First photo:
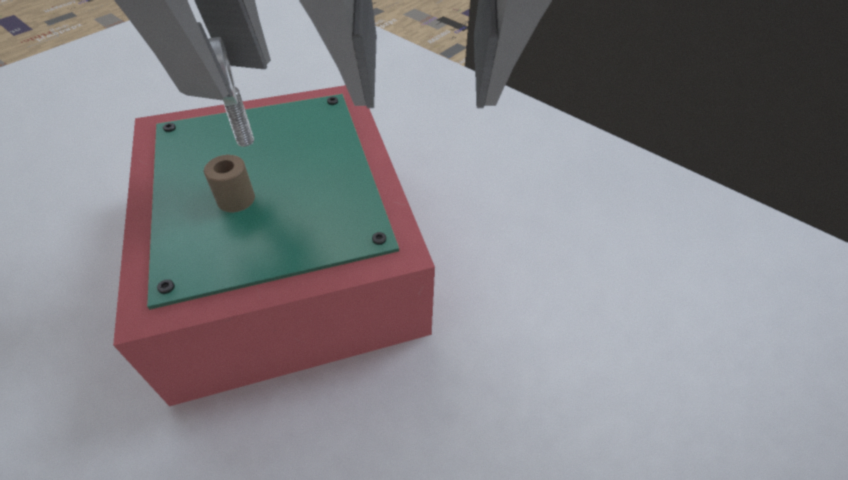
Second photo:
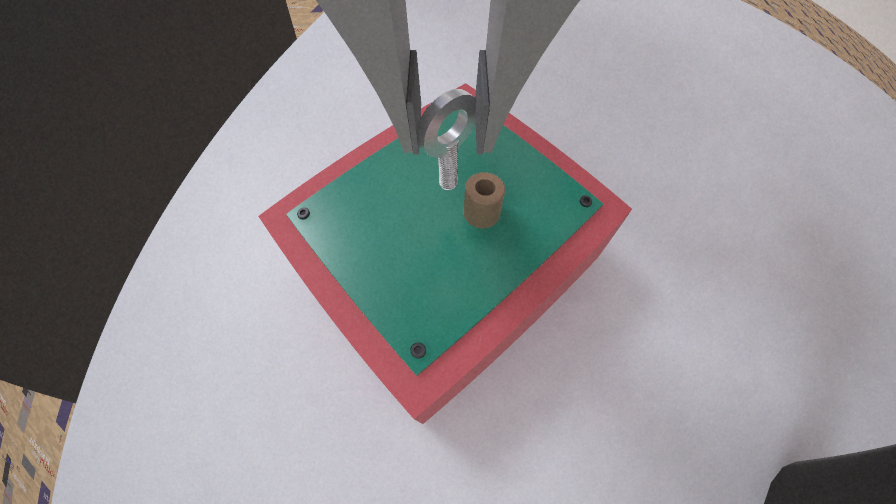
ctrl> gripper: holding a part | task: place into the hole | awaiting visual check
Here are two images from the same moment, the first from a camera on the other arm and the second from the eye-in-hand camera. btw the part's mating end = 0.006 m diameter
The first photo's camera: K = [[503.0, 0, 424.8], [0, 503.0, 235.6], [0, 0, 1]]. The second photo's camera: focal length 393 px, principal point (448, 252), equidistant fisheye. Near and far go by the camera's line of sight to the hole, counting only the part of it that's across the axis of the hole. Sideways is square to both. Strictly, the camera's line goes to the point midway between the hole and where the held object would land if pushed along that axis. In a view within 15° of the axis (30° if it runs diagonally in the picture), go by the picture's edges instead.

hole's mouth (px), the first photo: (223, 166)
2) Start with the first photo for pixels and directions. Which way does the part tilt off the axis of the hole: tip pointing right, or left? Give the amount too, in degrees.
0.0°
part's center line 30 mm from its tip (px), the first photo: (220, 63)
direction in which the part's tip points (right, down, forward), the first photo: [-0.02, 0.66, 0.75]
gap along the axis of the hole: 1.9 mm
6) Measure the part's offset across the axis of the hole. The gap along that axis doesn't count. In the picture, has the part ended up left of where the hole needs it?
No
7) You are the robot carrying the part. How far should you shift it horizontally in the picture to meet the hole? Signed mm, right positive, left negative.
-9.4 mm
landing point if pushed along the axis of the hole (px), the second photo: (448, 186)
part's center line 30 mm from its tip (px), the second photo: (448, 115)
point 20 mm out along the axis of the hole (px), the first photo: (205, 117)
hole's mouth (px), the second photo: (485, 187)
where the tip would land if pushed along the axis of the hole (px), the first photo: (247, 146)
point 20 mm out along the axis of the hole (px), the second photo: (490, 146)
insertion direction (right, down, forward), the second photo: [0.00, 0.46, 0.89]
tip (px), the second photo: (448, 183)
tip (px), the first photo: (245, 141)
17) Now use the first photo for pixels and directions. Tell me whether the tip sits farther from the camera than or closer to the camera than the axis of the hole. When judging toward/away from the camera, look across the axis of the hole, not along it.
farther
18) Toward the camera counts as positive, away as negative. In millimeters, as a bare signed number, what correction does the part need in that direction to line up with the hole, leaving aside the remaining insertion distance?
7.8
